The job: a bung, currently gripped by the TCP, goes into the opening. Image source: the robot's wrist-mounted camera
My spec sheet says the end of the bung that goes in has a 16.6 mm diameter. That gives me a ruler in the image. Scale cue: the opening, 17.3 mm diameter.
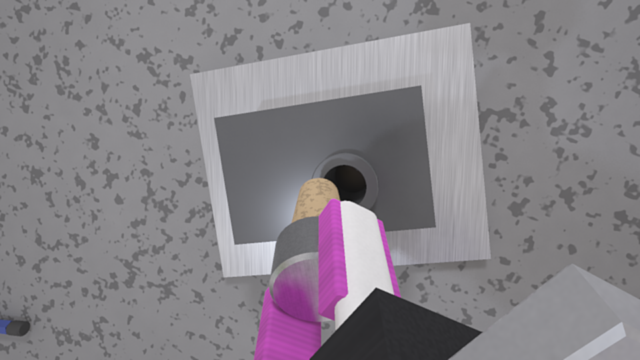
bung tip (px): (318, 194)
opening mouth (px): (343, 187)
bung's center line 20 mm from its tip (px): (318, 233)
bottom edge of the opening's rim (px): (343, 209)
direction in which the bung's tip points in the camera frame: [0.00, -0.51, 0.86]
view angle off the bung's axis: 33°
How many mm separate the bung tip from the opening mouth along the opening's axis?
Can't tell exactly when looking along the axis: probably 15 to 29 mm. A side view would settle it.
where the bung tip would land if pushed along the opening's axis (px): (326, 187)
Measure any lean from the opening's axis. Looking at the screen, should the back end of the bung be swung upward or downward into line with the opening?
upward
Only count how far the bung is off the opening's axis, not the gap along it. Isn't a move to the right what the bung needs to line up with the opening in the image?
Yes
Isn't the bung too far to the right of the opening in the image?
No
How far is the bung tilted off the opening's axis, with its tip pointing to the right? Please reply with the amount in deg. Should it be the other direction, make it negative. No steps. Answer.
-9
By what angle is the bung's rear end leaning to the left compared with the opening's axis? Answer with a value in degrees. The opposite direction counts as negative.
-9
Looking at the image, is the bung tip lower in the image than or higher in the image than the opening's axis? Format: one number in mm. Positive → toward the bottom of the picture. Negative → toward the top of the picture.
0
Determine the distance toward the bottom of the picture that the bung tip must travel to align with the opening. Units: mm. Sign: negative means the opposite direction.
0
